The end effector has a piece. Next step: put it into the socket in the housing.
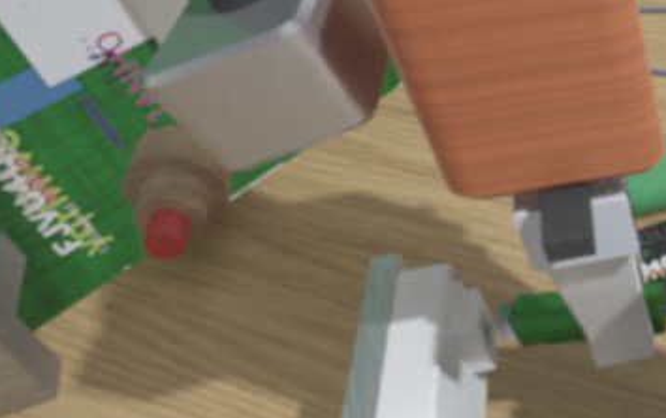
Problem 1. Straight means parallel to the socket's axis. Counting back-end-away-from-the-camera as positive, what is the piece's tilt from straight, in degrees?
-10 degrees
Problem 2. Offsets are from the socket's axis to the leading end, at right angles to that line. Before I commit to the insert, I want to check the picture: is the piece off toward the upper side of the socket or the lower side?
It's off toward the upper side in the picture.
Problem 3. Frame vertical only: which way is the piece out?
Toward the top
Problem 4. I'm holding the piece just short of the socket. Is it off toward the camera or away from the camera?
It's off away from the camera.
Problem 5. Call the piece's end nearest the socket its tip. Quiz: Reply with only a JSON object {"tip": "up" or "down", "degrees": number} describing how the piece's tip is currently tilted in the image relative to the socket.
{"tip": "up", "degrees": 6}
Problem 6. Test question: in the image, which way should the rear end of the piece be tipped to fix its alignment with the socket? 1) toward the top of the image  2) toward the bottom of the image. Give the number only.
1
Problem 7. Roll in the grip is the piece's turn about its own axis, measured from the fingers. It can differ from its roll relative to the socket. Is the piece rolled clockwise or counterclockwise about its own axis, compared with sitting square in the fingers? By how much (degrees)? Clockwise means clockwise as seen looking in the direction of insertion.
Hard to tell from this view: somewhere between 20° clockwise and 12° counterclockwise. I'd look again from closer, or from another side.
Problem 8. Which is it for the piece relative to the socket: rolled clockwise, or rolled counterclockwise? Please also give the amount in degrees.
Unclear from this view: somewhere between 19° clockwise and 14° counterclockwise. A closer look or another angle would help.
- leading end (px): (501, 322)
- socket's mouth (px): (486, 328)
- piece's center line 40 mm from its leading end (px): (631, 311)
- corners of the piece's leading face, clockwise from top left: (500, 303), (508, 322), (503, 340), (494, 322)
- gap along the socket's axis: 3 mm
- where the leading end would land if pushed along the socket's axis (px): (491, 323)
